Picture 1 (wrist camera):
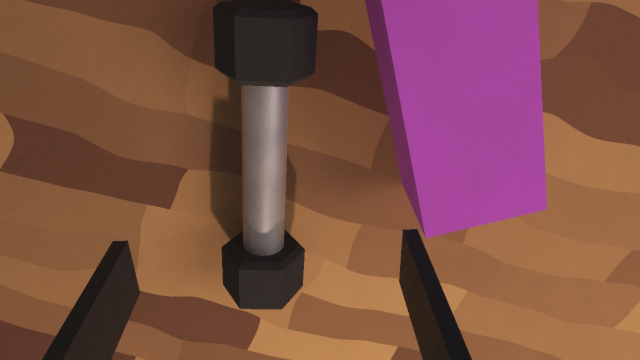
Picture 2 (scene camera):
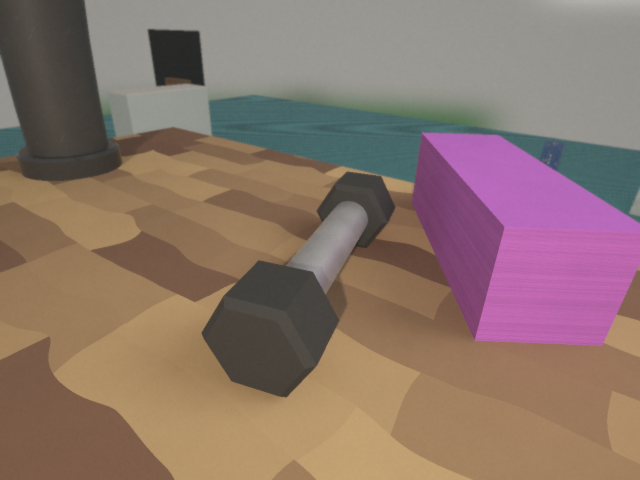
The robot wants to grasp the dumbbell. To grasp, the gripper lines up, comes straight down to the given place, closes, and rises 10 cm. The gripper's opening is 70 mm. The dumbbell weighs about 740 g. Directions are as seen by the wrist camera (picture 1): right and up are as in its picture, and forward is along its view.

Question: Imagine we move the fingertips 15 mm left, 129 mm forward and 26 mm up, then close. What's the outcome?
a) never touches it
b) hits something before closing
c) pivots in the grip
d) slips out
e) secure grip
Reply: d

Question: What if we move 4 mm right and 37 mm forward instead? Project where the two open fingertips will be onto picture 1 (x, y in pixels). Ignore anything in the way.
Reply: (187, 248) and (393, 240)

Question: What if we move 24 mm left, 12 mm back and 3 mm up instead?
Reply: (12, 265) and (308, 252)

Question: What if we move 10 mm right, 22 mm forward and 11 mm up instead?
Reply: (194, 218) and (421, 209)

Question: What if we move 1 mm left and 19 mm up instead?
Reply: (132, 195) and (398, 185)
